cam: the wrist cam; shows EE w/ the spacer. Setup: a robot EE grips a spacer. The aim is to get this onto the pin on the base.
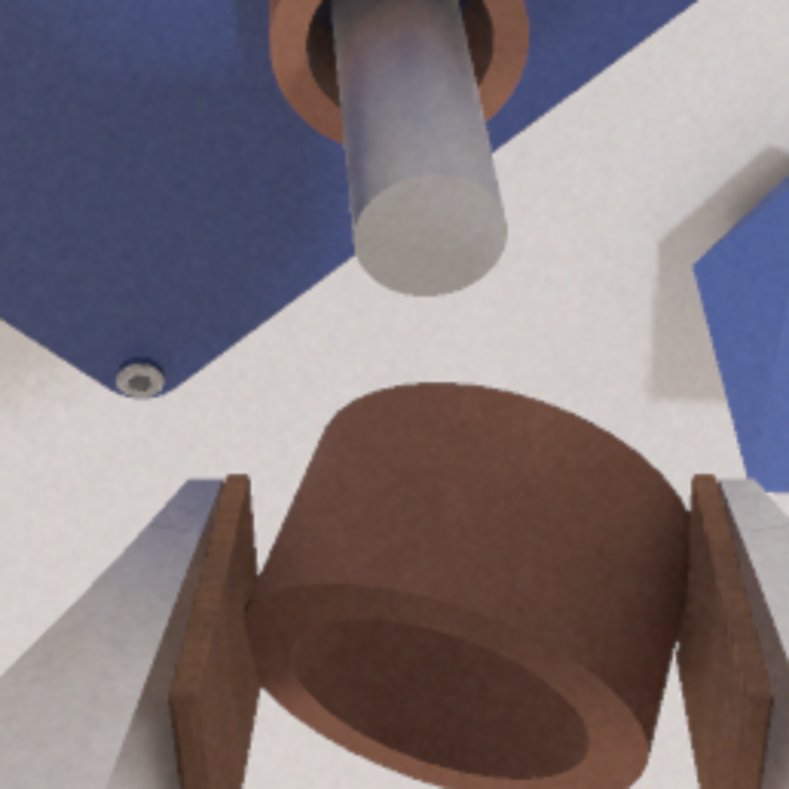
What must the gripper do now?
Tilt the spacer's tail end 24° right and 6° towards the camera, pivoting on its leading end. Shift the spacer 2 mm left and 4 mm away from the camera. Then guide it straight on.
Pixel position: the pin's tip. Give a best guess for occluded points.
(431, 237)
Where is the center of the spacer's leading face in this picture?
(504, 506)
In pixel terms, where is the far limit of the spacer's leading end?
(527, 607)
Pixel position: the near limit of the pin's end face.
(420, 176)
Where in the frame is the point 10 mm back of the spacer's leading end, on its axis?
(461, 631)
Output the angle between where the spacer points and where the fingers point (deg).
28
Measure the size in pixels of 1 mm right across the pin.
11.4
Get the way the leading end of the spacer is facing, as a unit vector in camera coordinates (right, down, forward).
[0.29, -0.75, 0.59]
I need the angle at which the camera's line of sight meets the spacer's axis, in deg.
58
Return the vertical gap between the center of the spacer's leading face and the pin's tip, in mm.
35
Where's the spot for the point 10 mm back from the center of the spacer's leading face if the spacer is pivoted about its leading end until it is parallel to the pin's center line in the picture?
(525, 624)
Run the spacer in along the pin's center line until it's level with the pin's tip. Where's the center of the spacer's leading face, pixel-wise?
(449, 199)
